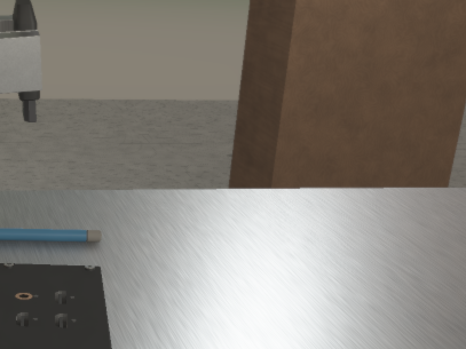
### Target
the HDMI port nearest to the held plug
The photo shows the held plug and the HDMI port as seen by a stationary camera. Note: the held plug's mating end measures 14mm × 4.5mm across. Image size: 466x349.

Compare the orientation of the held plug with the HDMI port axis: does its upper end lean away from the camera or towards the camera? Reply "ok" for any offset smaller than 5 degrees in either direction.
ok
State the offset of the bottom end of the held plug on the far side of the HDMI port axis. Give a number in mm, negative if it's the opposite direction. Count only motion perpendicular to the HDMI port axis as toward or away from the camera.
-3.5
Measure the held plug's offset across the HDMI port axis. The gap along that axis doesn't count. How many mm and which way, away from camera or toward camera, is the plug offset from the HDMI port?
3.5 mm toward the camera.
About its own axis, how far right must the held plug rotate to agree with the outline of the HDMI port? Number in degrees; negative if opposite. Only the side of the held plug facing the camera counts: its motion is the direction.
-4.9
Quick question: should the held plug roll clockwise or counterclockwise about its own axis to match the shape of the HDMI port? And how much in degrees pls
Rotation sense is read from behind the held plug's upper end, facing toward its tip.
Clockwise, 4.9 degrees
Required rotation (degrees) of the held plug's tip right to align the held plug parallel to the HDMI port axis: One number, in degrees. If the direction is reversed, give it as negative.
-4.3
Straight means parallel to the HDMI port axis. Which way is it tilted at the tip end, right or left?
right
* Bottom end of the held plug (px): (29, 117)
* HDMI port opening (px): (22, 319)
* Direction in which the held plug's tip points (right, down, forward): [0.04, 0.88, 0.48]
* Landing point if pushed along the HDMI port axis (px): (23, 322)
